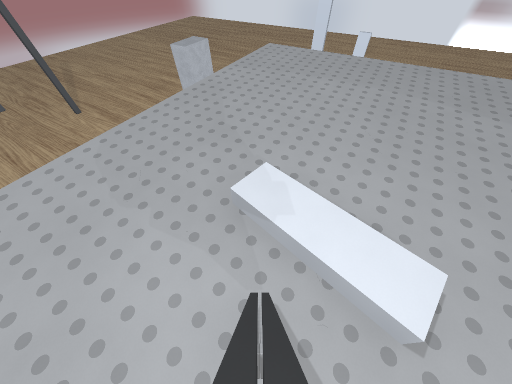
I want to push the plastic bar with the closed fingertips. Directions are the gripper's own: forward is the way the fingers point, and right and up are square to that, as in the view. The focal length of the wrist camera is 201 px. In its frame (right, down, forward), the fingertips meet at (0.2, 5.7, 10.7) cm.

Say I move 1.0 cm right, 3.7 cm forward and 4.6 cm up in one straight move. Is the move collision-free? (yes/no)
no

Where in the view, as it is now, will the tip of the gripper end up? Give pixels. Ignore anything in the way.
(273, 206)
